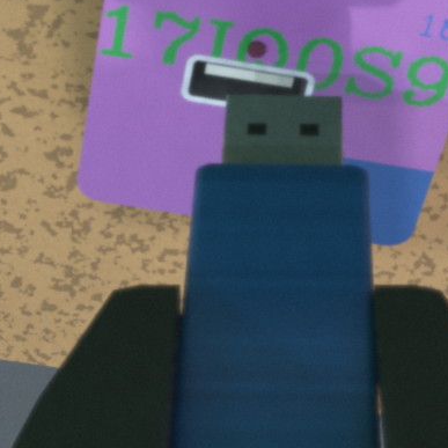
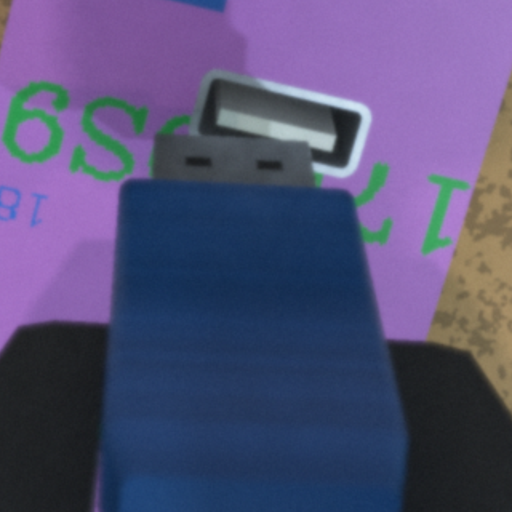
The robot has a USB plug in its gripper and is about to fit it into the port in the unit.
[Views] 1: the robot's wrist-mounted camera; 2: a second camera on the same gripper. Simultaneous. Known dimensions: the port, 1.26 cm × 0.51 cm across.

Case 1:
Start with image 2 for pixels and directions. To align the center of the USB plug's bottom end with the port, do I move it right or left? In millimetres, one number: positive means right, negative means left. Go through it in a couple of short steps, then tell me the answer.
Tip at (230, 163), port at (279, 123)
Gap along the axis ≈ 5.6 mm
Pushed straight in, it lands at (228, 136)
Its miss has a component of 52.8 px left
Scale that way ≈ 12.48 px/mm
Offset = 52.8 / 12.48 = 4.2 mm
Answer: 4.2
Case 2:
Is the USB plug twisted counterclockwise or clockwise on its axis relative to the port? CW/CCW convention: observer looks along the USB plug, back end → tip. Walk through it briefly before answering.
Across its tip, its midline runs from (152, 159) to (307, 167)
Matched to the port, that would run from (154, 145) to (304, 180)
So it's rolled about 11° counterclockwise
Answer: Counterclockwise
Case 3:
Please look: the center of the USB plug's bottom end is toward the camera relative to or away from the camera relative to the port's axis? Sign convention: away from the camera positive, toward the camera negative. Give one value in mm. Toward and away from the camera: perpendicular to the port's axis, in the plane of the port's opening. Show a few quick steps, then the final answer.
Image 2: tip at (230, 163), port at (279, 123)
Image 1: tip at (284, 110), port at (247, 86)
Let g be the gap along the axis, d the offset away from image 2's camera, and s the offset to the right in image 2
s ≈ -4.2 mm
In image 2 it looks 2.5 mm out along the axis: 0.36 g + 0.93 d + 0.03 s = 2.5
In image 1 it looks 2.3 mm out along the axis: 0.63 g - 0.76 d + 0.18 s = 2.3
Solving: g = 5.6 mm, d = 0.6 mm
Answer: 0.6
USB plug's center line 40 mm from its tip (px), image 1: (275, 423)
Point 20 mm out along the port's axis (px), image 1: (239, 215)
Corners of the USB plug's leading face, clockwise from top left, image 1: (226, 93), (341, 94), (340, 127), (227, 126)
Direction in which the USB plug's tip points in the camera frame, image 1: [0.02, -0.58, 0.81]
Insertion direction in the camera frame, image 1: [0.02, -0.58, 0.81]
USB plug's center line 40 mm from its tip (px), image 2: (248, 422)
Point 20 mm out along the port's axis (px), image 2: (294, 224)
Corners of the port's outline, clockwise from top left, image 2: (212, 76), (363, 112), (346, 170), (195, 134)
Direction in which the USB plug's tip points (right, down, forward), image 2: [-0.03, -0.27, 0.96]
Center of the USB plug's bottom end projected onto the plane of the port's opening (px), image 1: (285, 77)
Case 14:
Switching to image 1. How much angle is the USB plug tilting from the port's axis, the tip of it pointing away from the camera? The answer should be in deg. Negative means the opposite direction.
0
